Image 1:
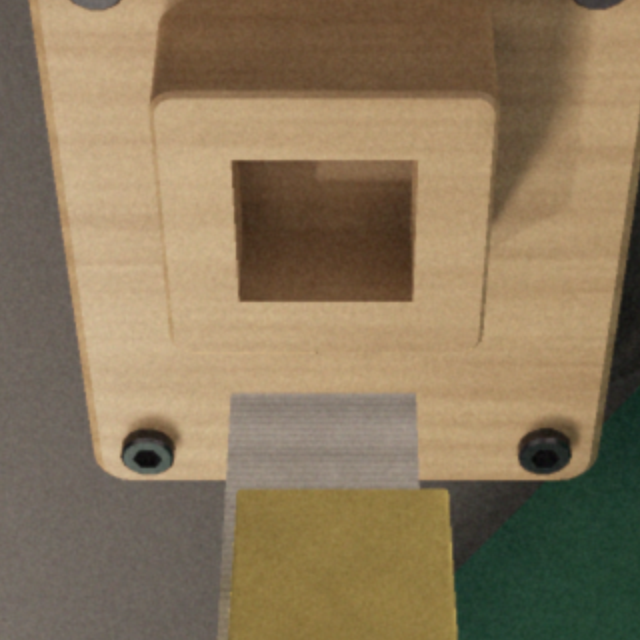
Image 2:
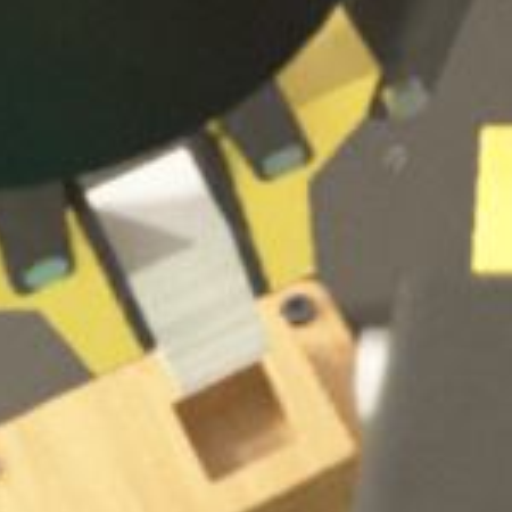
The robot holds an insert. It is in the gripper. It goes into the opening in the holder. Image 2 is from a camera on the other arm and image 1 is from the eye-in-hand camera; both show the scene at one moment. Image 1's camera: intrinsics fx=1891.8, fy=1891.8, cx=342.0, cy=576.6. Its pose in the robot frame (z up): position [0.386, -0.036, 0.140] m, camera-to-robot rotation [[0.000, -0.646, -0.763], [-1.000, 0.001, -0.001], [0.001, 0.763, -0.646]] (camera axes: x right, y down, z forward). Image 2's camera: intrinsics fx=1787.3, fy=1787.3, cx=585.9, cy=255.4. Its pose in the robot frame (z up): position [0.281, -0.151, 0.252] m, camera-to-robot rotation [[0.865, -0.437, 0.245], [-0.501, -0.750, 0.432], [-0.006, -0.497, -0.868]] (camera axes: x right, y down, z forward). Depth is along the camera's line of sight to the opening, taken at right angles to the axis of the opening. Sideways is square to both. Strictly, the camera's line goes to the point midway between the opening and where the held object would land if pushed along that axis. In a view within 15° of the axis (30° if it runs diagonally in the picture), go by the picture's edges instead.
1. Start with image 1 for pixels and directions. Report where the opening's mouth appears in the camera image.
(325, 233)
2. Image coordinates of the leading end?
(324, 456)
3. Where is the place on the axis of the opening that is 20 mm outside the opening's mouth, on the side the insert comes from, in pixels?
(324, 413)
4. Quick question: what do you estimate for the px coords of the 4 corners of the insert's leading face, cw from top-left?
(230, 392), (416, 392), (411, 516), (238, 516)
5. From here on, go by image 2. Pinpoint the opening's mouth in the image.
(236, 420)
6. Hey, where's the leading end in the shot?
(207, 336)
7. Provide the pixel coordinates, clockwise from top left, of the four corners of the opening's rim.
(169, 404), (261, 358), (304, 437), (210, 485)
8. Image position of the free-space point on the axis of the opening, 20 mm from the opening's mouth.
(209, 357)
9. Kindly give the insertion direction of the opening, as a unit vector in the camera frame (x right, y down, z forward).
[0.01, 0.50, 0.87]
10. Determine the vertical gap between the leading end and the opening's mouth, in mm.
25
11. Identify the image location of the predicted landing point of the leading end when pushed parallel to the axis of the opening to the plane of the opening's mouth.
(241, 418)
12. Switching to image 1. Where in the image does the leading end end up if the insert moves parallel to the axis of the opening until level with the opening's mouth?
(325, 225)
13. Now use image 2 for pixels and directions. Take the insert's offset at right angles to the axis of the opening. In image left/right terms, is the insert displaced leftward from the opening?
No
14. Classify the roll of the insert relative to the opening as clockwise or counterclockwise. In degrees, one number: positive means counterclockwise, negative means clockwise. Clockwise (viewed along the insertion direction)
0
